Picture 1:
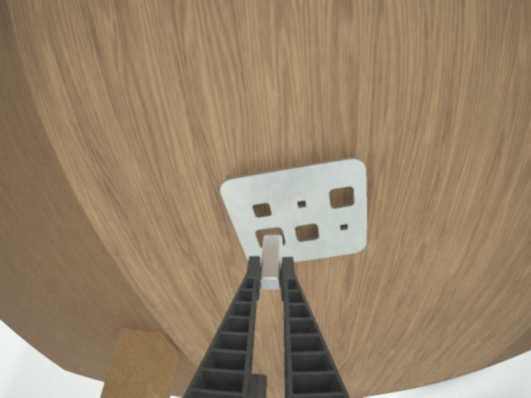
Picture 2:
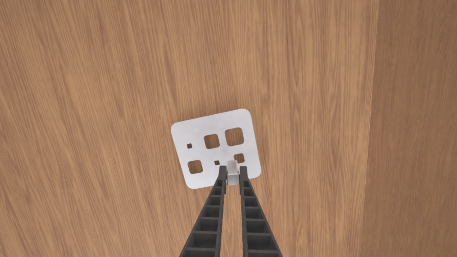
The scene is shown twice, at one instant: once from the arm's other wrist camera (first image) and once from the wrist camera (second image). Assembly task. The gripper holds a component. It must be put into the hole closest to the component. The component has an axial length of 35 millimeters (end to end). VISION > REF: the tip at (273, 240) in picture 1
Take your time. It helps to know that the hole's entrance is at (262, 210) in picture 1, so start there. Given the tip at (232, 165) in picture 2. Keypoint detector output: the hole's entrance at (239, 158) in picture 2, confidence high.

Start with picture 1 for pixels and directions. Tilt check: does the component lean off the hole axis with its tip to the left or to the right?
right
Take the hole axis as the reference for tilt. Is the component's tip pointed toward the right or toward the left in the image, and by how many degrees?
Toward the right, 2°
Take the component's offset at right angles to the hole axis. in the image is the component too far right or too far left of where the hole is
too far right
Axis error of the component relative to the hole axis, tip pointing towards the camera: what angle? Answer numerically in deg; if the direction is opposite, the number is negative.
1
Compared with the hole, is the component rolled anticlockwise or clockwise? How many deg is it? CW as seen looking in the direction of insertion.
8° clockwise
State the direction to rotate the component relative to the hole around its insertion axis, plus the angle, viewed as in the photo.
counterclockwise, 8°
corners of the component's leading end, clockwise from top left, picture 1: (264, 235), (280, 234), (281, 245), (266, 245)
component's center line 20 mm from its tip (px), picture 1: (271, 264)
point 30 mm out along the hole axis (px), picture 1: (260, 240)
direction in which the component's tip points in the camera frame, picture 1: [0.07, -0.62, 0.78]
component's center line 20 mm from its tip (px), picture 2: (232, 172)
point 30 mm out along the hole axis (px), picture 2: (239, 168)
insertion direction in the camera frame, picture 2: [0.02, -0.21, 0.98]
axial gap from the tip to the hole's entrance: 27 mm
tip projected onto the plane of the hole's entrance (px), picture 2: (232, 156)
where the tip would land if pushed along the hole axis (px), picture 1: (273, 213)
